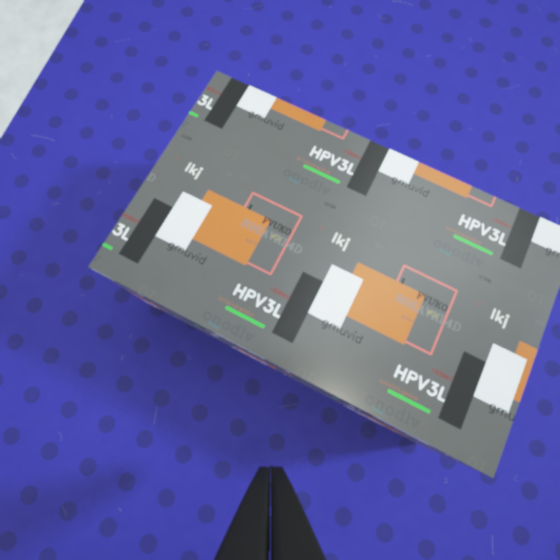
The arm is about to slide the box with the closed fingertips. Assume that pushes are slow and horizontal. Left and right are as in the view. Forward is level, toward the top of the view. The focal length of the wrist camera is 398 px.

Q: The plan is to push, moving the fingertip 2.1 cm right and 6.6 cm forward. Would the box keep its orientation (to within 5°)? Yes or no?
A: Yes

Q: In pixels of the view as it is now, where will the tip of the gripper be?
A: (322, 303)

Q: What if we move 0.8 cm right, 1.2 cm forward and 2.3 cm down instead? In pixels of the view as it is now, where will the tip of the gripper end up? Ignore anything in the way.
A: (289, 433)

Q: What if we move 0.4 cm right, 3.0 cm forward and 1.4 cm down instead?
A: (279, 390)

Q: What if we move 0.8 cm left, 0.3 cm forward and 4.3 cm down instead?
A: (254, 446)

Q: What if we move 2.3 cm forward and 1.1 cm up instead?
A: (271, 412)
